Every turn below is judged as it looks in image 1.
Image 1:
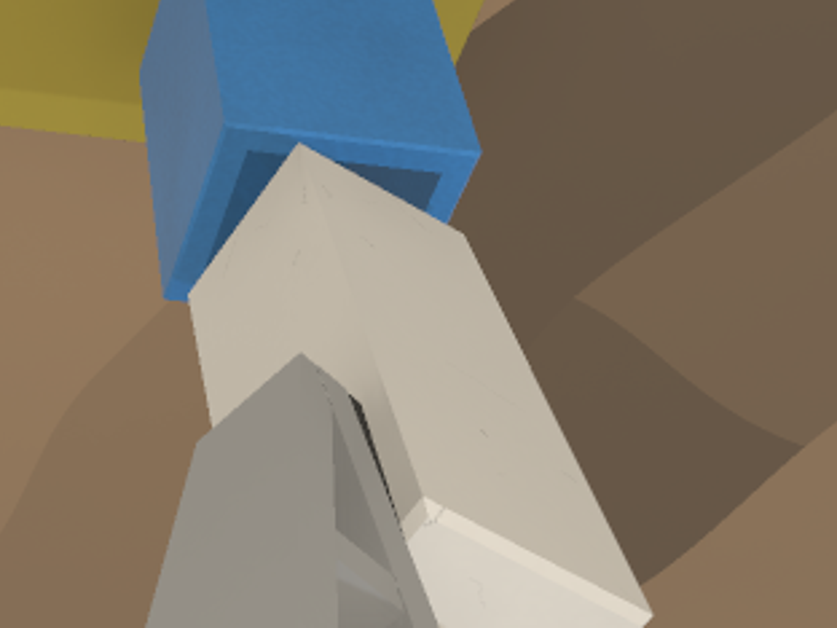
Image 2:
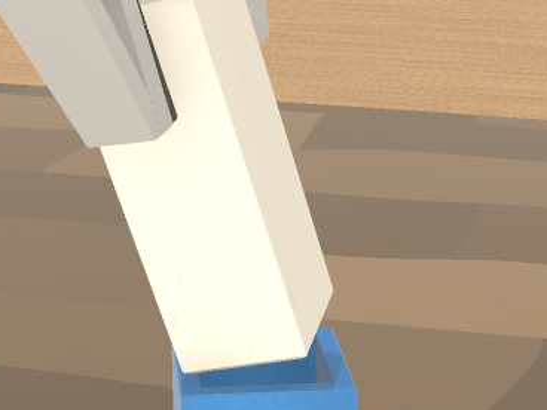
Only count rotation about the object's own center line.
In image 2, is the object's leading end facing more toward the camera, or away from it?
Away
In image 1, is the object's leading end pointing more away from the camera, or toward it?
Away
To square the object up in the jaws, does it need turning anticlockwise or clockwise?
Clockwise
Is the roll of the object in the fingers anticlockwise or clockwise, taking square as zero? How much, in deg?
Anticlockwise, 12 deg
